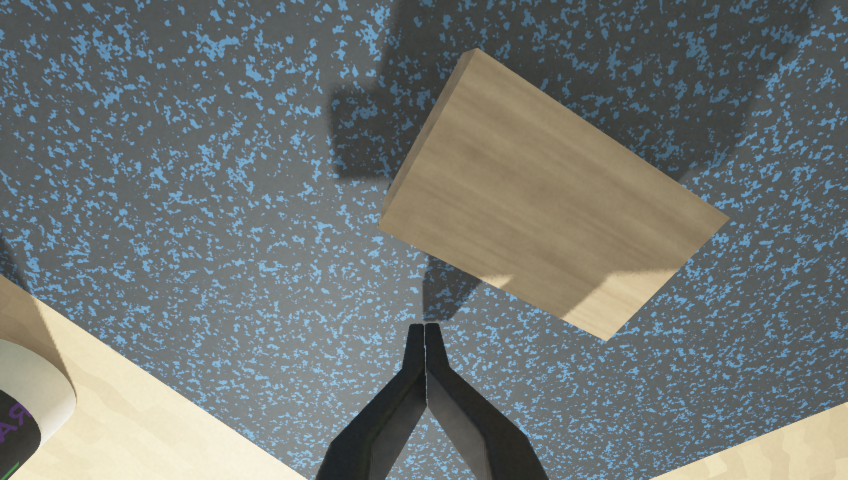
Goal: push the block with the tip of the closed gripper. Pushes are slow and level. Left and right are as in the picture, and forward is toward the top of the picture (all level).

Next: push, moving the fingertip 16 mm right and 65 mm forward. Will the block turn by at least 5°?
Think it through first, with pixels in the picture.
The push goes from (424, 344) to (485, 151).
In the picture, it goes mostly up.
The center of mass is at (539, 206).
The push's line passes left of the center of mass.
Pushing up, left of the center of mass, turns it clockwise.
Answer: Yes

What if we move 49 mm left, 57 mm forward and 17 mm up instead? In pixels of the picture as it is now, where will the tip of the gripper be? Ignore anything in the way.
(206, 202)

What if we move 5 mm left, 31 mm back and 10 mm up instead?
(411, 431)

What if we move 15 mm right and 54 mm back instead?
(460, 446)

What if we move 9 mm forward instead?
(424, 323)
